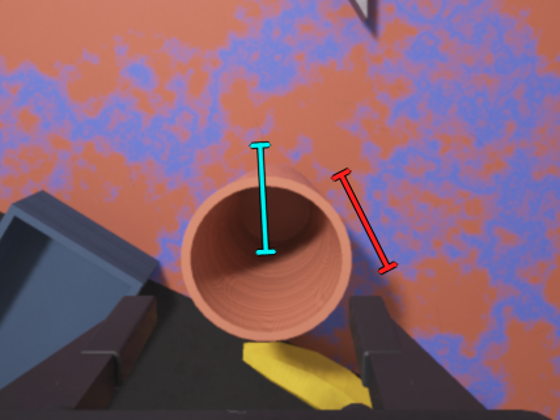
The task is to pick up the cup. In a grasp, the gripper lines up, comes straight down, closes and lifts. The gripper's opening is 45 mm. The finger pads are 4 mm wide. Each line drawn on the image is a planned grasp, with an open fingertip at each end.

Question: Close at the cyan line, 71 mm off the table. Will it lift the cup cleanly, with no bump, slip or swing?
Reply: Yes.
